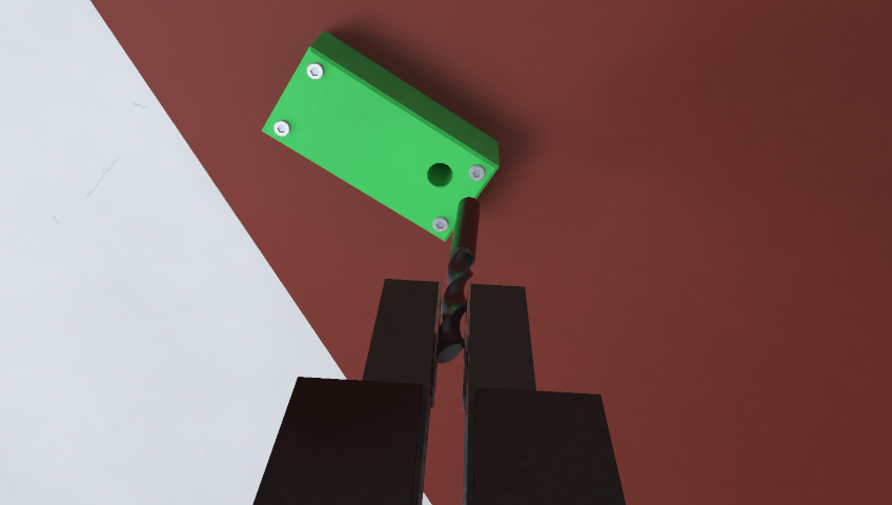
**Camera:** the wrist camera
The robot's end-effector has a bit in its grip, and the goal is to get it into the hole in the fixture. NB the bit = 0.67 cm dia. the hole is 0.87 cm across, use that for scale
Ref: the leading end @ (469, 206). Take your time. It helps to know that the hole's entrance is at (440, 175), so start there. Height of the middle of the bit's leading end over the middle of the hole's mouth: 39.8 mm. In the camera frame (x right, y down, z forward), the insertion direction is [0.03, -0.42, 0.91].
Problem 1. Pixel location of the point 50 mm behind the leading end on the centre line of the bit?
(458, 283)
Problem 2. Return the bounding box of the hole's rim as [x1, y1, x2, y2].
[427, 163, 452, 187]
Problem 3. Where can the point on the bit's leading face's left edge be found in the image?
(460, 205)
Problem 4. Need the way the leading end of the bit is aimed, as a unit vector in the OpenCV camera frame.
[0.07, -0.42, 0.90]
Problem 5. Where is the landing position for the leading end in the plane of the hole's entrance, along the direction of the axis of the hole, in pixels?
(470, 162)
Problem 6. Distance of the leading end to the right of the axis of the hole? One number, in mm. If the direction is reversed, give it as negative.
10.0
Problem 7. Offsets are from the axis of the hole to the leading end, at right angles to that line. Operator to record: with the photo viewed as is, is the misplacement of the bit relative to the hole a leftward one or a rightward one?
Rightward
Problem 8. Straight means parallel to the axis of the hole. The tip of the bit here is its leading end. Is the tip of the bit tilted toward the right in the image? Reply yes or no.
yes
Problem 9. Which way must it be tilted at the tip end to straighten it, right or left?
left
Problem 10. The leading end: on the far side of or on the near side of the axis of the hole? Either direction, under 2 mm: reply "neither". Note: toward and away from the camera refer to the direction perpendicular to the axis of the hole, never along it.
Near side
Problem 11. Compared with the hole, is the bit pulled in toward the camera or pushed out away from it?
Pulled in
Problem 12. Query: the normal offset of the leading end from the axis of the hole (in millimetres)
11.4 mm
